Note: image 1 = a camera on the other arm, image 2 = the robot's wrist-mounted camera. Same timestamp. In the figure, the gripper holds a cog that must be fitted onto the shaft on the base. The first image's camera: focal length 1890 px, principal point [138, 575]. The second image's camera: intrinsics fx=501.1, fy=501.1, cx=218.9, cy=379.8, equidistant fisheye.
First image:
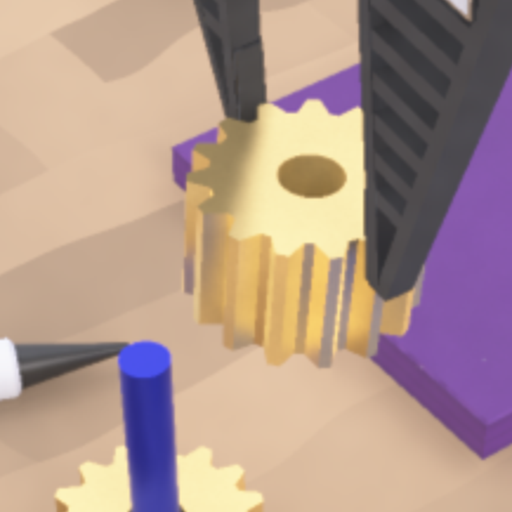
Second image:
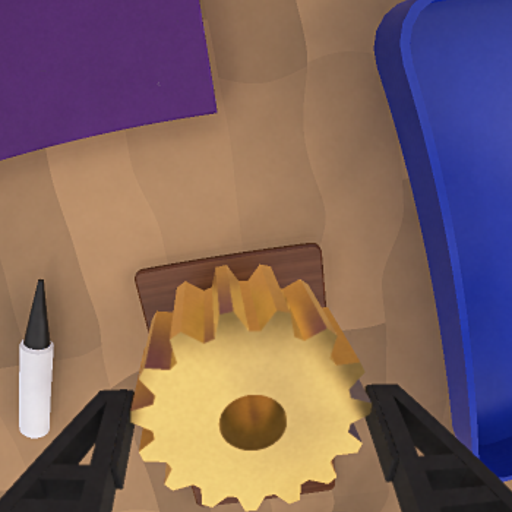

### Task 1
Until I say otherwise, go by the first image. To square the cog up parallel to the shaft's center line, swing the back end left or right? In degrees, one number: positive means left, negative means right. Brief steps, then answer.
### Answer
Leading end at [301, 286]
20 mm back along its center line: [311, 180]
If it were straight, that would be at [302, 180]
The difference has a component of 8.5 px right
At about 6.99 px/mm, that's 8.5 / 6.99 = 1.2 mm
Its back end leans asin(1.2 / 20) = 3° that way, so its leading end points left
Answer: 3
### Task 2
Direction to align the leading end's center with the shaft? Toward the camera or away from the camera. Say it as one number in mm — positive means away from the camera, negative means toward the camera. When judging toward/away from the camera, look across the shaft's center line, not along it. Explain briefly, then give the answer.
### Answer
The first image: leading end at [301, 286], shaft at [144, 359]
The second image: leading end at [243, 358], shaft at [240, 456]
Let g be the gap along the axis, d the offset away from the first image's camera, and s the offset to the right in the first image
s ≈ 23.9 mm
In the first image it looks 9.2 mm out along the axis: 0.73 g + 0.68 d - 0.04 s = 9.2
In the second image it looks -17.7 mm out along the axis: 0.67 g - 0.36 d - 0.65 s = -17.7
Solving: g = 3.0 mm, d = 11.7 mm
Answer: -11.7
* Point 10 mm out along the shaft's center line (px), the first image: [141, 308]
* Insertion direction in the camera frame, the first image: [0.06, 0.65, 0.76]
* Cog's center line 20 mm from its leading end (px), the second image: [252, 420]
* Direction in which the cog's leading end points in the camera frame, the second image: [-0.03, -0.50, 0.87]
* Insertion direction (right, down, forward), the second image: [0.00, -0.54, 0.84]
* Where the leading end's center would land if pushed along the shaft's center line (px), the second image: [242, 349]
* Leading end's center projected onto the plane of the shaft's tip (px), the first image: [301, 302]
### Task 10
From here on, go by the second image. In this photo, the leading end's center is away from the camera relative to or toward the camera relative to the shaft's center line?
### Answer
Toward
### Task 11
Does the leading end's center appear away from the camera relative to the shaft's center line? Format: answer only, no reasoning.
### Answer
No
